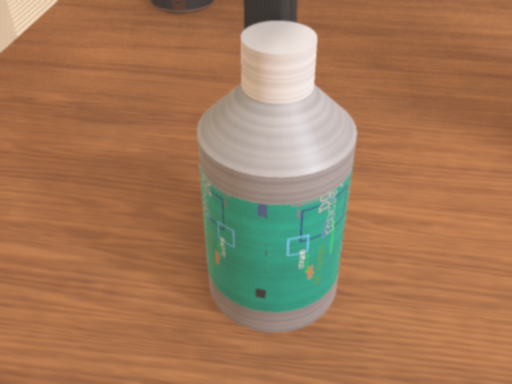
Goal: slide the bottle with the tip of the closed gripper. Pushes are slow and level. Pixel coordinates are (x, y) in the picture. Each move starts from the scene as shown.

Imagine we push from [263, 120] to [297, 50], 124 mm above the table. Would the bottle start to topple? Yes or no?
Yes

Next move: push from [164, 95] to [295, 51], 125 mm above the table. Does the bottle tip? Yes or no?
Yes
